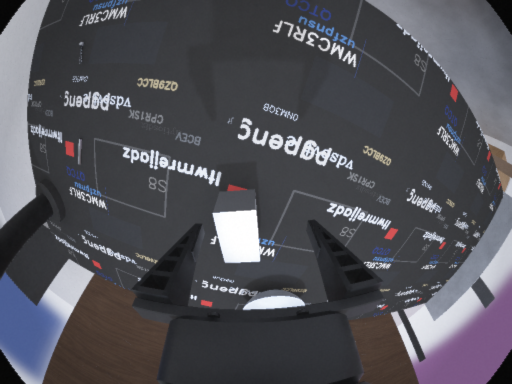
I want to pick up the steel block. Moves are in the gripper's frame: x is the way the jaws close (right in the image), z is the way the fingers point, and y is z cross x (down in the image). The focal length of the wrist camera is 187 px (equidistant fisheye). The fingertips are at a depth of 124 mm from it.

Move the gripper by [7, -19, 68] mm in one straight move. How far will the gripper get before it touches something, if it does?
All the way
